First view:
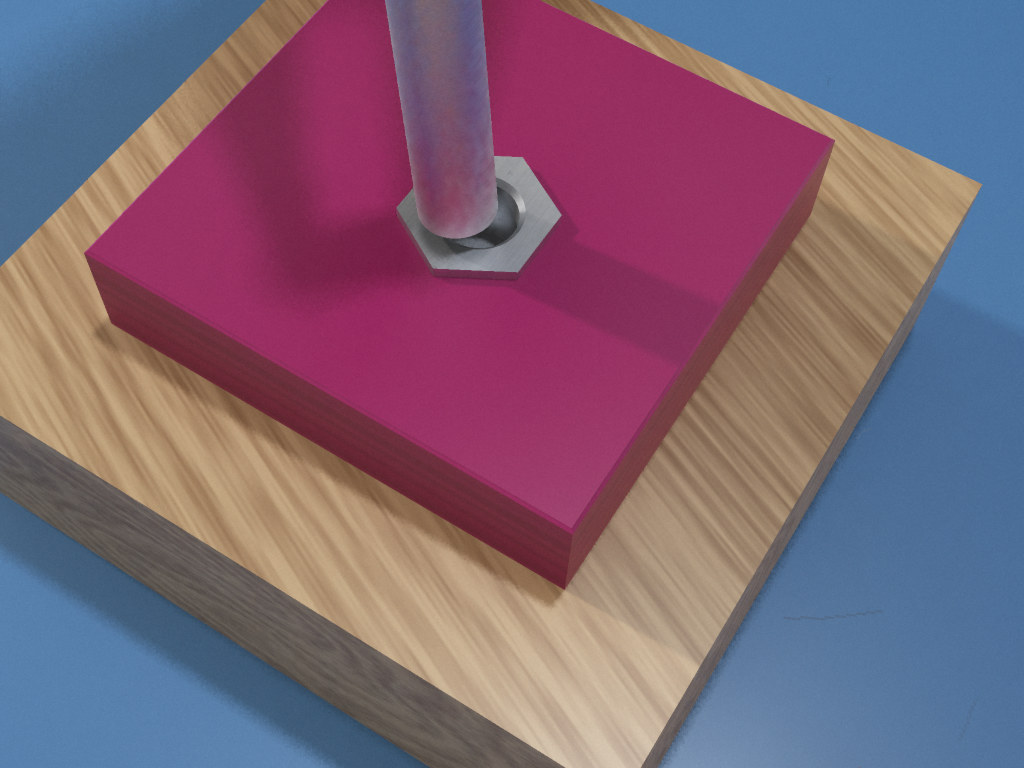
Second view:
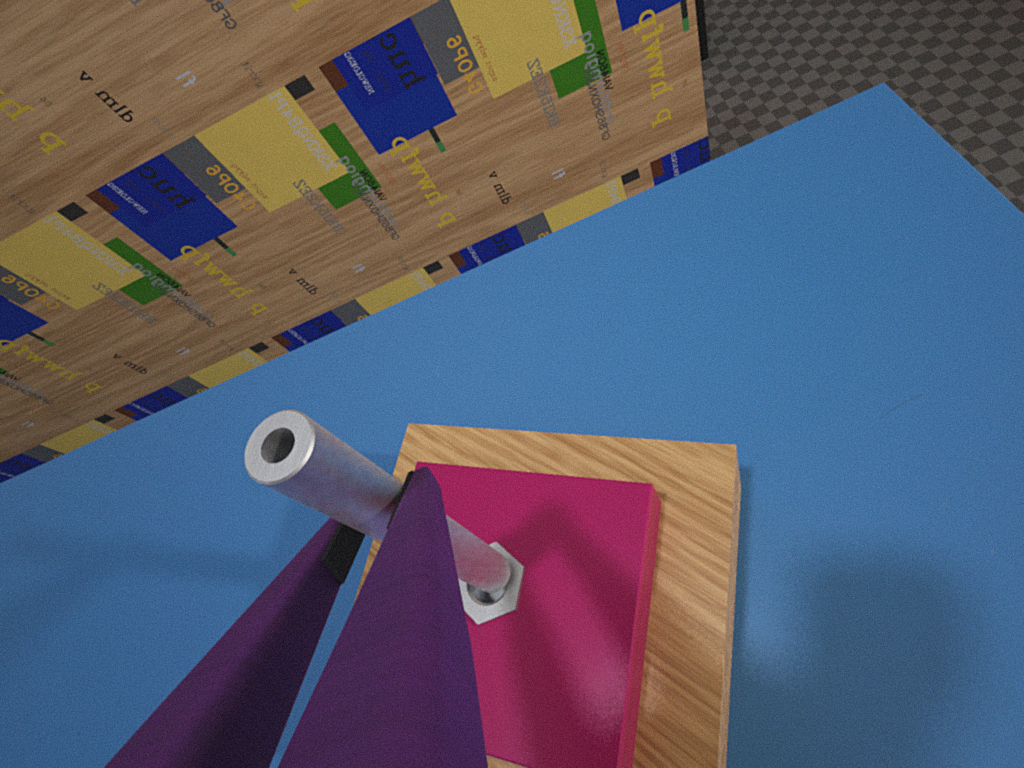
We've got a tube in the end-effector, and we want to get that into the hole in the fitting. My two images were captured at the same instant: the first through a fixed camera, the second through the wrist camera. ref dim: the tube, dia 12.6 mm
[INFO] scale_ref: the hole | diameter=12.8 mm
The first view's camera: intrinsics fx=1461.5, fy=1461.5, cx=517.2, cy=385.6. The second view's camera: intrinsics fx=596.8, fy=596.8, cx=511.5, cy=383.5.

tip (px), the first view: (457, 206)
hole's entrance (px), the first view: (479, 211)
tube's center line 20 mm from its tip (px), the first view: (447, 116)
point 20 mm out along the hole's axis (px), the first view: (479, 127)
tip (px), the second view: (491, 571)
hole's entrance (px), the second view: (487, 581)
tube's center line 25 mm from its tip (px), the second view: (465, 556)
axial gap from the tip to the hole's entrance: 2.9 mm
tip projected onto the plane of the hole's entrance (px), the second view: (495, 573)
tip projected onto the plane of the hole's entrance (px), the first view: (457, 218)
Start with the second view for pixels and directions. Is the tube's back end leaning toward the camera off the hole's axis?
yes
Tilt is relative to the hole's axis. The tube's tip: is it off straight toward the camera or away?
Away, by 5°.
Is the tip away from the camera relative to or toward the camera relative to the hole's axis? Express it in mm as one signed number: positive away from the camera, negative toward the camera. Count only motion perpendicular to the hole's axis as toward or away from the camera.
-1.3
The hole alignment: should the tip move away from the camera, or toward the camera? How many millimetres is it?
1.3 mm away
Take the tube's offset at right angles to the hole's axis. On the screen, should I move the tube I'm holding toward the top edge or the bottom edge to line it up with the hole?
bottom
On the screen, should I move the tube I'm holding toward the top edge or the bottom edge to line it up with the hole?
bottom
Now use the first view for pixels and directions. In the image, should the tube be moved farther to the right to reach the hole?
Yes
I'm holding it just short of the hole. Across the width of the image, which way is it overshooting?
To the left.
